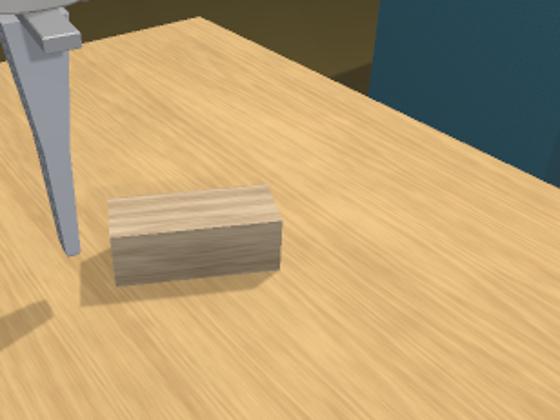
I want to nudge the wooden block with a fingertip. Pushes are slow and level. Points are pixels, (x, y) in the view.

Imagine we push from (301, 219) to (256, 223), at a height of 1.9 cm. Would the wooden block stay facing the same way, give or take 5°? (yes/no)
yes
